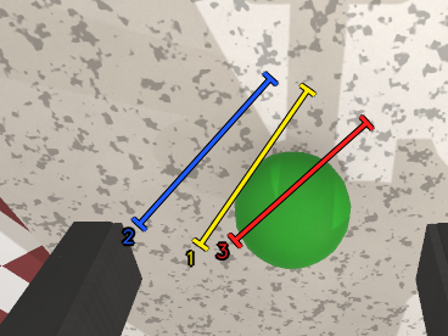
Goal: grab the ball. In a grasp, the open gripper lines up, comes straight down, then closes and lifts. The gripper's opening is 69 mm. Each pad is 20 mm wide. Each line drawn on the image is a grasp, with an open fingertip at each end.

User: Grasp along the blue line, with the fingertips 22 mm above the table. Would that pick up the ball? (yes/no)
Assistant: no
